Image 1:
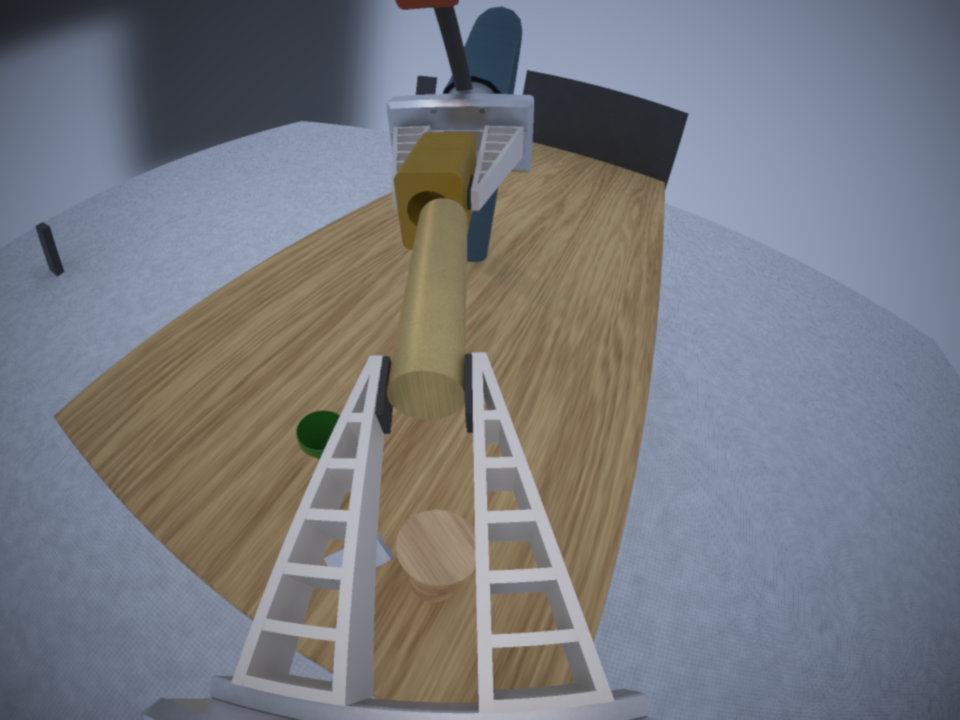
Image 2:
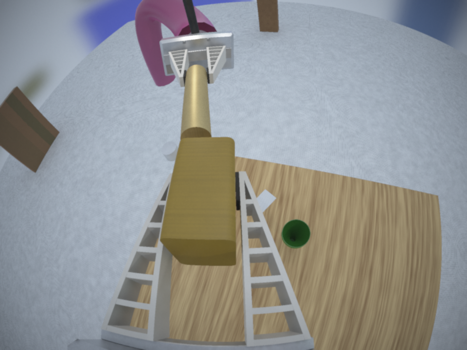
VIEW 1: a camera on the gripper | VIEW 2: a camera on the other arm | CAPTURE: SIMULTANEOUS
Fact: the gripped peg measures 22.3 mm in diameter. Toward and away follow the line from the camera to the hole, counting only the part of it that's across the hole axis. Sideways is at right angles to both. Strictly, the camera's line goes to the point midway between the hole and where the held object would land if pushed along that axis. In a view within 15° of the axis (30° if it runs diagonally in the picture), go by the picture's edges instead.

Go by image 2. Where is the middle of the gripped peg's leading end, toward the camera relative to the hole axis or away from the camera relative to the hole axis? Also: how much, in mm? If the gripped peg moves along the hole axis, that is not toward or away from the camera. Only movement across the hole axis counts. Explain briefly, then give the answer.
Image 2: tip at (195, 138), hole at (209, 162)
Image 1: tip at (443, 219), hole at (429, 211)
Let g be the gap along the axis, d the offset away from image 2's camera, and s the offset to the right in image 2
s ≈ -11.3 mm
In image 2 it looks 15.7 mm out along the axis: 0.75 g - 0.66 d - 0.04 s = 15.7
In image 1 it looks 1.2 mm out along the axis: 0.53 g + 0.69 d + 0.5 s = 1.2
Solving: g = 17.3 mm, d = -3.4 mm
Final answer: Toward, 3.4 mm
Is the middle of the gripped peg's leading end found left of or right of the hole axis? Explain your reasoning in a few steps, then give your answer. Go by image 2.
Tip at (195, 138), hole at (209, 162)
Gap along the axis ≈ 17.3 mm
Pushed straight in, it lands at (192, 156)
Its miss has a component of 17.2 px left
Scale that way ≈ 1.52 px/mm
Offset = 17.2 / 1.52 = 11.3 mm
Final answer: Left
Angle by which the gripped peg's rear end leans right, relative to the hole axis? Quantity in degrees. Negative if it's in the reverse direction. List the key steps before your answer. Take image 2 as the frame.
Tip at (195, 138)
50 mm back along its center line: (196, 100)
If it were straight, that would be at (203, 101)
The difference has a component of 7.3 px left
At about 1.13 px/mm, that's 7.3 / 1.13 = 6.5 mm
Its rear end leans asin(6.5 / 50) = 7° that way, so its tip points right
Final answer: -7
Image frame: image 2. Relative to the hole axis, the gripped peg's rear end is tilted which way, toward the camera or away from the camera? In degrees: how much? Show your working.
Tip at (195, 138)
50 mm back along its center line: (196, 100)
If it were straight, that would be at (203, 101)
The difference has a component of 0.7 px toward the camera
At about 0.95 px/mm, that's 0.7 / 0.95 = 0.7 mm
Its rear end leans asin(0.7 / 50) = 1° that way, so its tip points away from the camera
Final answer: Toward, 1°
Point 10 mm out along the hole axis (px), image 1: (425, 221)
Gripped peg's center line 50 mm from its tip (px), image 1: (436, 283)
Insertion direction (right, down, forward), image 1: [0.11, -0.75, 0.65]
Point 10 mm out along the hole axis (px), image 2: (210, 151)
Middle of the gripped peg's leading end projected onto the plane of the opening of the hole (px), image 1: (449, 202)
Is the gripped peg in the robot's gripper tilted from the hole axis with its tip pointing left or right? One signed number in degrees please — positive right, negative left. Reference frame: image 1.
-6
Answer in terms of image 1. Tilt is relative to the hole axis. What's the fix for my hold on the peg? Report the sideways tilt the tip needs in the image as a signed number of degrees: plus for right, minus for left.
6°
